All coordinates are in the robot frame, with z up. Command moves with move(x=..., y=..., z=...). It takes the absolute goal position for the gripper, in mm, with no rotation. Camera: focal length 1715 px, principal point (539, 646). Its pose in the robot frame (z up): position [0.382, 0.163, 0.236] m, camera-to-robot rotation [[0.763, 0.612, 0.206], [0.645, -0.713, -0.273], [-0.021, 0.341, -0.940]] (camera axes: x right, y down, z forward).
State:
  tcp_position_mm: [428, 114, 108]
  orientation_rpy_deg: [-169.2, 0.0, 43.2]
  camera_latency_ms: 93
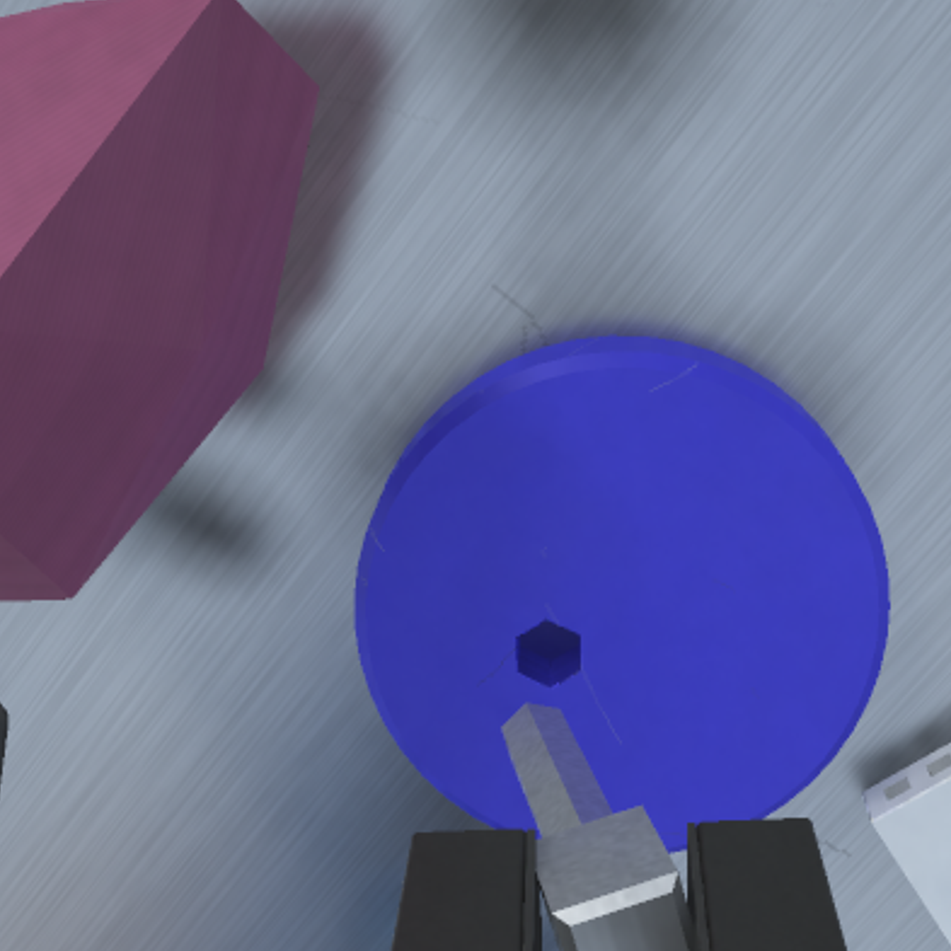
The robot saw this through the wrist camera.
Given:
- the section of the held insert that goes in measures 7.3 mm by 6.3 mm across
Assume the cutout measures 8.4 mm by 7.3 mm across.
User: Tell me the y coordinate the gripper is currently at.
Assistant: 114
